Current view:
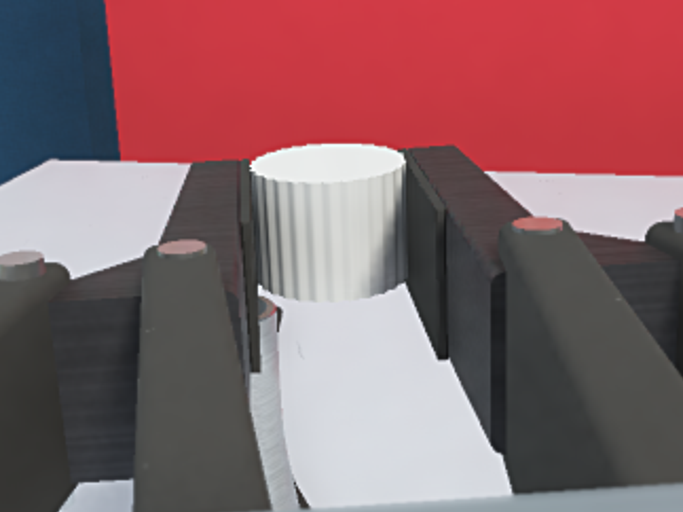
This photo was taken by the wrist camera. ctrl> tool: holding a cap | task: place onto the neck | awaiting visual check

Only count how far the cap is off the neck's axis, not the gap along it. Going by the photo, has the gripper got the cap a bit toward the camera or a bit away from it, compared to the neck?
A bit toward the camera, 8.5 mm.

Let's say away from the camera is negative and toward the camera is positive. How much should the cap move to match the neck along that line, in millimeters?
-8.5 mm

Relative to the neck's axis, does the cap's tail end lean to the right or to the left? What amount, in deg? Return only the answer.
0°
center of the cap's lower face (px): (332, 274)
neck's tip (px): (227, 308)
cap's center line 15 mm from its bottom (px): (327, 168)
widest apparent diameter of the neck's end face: 97 px
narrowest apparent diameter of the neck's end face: 35 px
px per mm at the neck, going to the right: 6.8
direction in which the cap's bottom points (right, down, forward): [0.06, 0.94, 0.35]

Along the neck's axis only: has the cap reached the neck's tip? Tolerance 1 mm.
no
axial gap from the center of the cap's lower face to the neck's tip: 7.4 mm
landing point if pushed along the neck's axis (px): (334, 324)
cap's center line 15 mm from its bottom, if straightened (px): (328, 168)
